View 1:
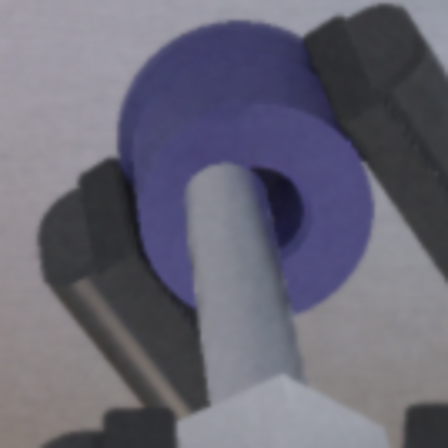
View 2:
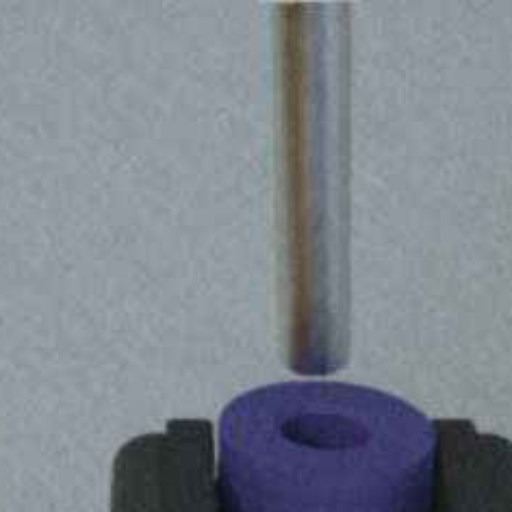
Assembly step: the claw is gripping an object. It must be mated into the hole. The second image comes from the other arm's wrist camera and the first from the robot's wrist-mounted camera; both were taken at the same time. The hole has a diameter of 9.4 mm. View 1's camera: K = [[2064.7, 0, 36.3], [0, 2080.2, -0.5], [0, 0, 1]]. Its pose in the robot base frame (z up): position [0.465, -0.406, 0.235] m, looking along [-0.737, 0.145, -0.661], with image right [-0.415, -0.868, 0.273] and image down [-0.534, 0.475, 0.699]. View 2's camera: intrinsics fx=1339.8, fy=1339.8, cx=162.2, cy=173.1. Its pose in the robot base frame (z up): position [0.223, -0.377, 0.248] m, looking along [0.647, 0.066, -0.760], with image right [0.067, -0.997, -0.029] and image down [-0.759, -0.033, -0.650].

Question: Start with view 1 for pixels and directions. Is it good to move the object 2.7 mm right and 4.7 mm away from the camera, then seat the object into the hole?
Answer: No. Swing the object's back end 7° toward the camera, pivoting on its tip. Then make that move, and slide it straight in.
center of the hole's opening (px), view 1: (256, 215)
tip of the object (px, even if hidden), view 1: (224, 198)
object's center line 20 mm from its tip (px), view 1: (244, 313)
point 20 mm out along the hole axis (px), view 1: (279, 303)
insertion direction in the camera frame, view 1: [0.00, -0.29, 0.96]
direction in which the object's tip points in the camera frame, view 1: [0.00, -0.40, 0.91]
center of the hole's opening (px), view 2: (326, 425)
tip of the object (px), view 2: (314, 360)
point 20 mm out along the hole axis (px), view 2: (335, 248)
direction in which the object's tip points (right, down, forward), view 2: [0.05, 0.93, 0.38]
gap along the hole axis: 5.2 mm
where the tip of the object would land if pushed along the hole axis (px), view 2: (312, 403)
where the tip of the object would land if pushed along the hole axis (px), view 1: (219, 178)
